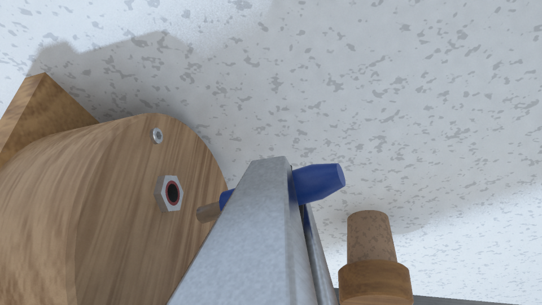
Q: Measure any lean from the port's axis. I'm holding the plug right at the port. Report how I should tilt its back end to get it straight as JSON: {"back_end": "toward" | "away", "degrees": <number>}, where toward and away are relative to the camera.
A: {"back_end": "away", "degrees": 5}

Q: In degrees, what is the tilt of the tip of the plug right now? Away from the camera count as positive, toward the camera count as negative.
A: +5°

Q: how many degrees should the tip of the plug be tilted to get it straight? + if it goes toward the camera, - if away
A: +5°

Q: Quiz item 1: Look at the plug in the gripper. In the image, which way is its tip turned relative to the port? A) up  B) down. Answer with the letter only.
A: B

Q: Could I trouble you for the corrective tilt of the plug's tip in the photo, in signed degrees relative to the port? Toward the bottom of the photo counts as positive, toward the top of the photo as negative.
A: -8°

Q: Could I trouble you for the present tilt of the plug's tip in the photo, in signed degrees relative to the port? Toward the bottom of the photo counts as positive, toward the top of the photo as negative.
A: +8°

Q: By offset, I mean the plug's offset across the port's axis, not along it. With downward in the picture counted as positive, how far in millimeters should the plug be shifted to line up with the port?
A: -8.3 mm

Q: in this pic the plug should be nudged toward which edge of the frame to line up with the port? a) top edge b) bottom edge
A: a

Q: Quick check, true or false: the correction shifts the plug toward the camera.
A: True

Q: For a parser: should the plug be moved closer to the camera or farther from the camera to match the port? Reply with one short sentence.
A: It should be moved closer to the camera.
